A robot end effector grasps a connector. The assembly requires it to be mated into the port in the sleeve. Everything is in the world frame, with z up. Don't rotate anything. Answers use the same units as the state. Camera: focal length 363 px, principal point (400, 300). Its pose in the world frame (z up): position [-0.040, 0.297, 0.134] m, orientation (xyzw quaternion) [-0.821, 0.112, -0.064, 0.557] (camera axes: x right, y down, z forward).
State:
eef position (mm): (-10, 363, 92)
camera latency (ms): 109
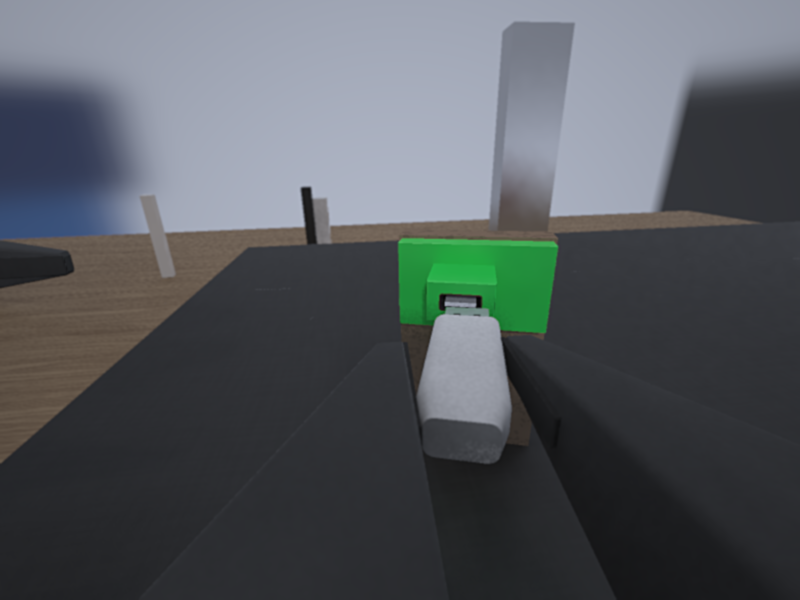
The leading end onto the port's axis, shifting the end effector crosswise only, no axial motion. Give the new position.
(-12, 364, 91)
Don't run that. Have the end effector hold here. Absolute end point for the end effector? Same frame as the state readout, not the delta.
(-10, 363, 92)
